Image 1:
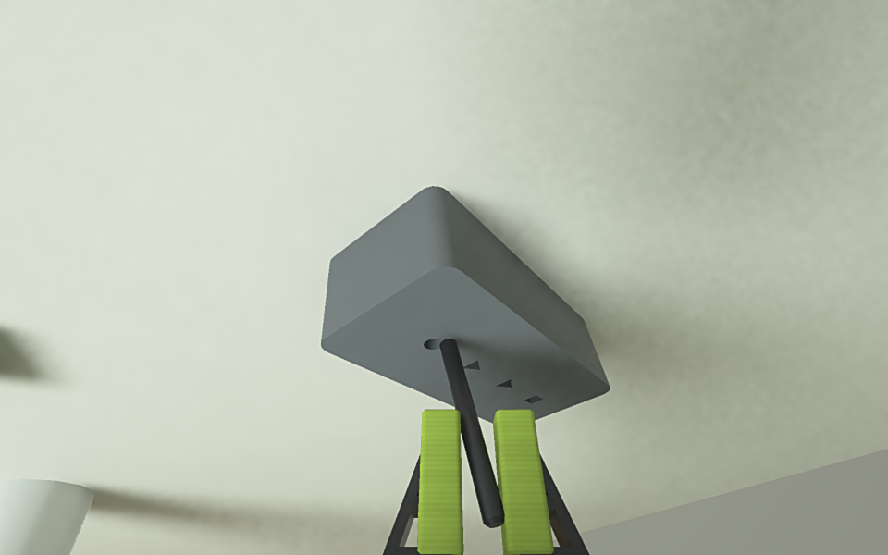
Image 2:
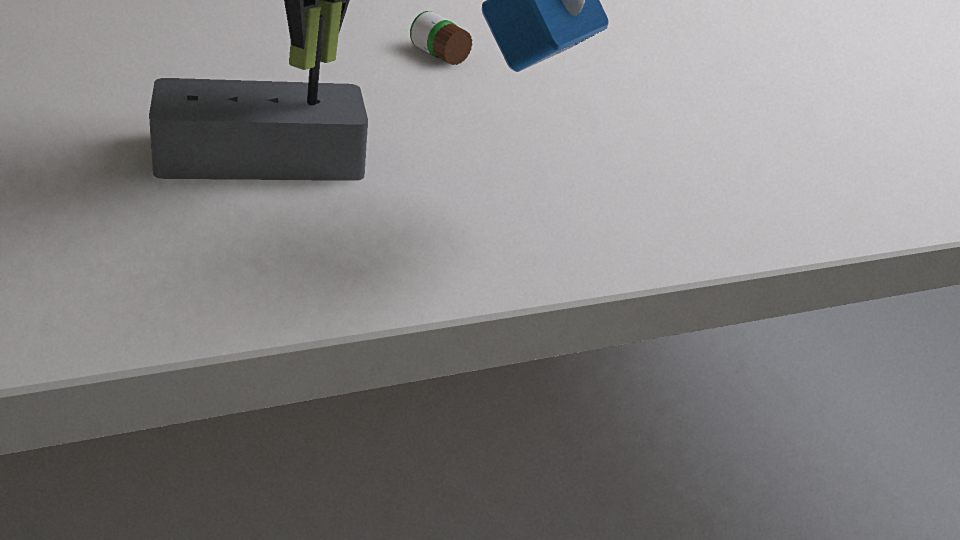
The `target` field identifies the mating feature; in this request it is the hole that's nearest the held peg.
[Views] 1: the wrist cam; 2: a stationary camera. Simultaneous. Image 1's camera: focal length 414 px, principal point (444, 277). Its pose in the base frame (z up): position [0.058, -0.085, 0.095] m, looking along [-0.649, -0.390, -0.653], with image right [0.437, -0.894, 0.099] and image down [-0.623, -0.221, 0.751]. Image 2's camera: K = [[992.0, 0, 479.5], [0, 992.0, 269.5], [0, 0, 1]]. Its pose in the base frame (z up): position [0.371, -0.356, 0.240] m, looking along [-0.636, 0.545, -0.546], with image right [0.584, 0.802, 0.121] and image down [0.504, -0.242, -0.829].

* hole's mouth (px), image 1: (433, 344)
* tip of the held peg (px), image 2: (311, 103)
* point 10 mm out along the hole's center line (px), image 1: (436, 375)
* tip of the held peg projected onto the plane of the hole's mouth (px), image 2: (311, 104)
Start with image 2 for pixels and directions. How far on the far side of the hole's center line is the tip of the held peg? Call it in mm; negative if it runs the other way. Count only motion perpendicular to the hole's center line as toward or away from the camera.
-3.9
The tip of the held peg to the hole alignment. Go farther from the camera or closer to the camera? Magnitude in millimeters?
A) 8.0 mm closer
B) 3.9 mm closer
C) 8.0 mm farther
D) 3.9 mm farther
D
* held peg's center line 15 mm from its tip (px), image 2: (313, 77)
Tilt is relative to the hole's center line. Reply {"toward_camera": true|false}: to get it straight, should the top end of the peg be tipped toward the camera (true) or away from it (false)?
{"toward_camera": false}
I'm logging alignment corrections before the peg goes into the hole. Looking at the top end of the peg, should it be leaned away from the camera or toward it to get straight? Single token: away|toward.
away
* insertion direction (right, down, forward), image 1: [-0.10, -0.75, 0.65]
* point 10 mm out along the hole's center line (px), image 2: (314, 82)
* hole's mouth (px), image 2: (314, 101)
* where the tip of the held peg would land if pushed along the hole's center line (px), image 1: (447, 340)
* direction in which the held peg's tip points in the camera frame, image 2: [-0.18, 0.73, 0.66]
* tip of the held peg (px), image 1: (447, 342)
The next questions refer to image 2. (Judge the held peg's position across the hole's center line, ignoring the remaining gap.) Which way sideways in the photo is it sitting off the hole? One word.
left
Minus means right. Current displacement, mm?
1.3 mm
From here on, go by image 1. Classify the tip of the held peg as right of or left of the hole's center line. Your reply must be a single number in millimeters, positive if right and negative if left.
4.0
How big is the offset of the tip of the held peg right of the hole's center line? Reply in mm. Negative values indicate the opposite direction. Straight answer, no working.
4.0
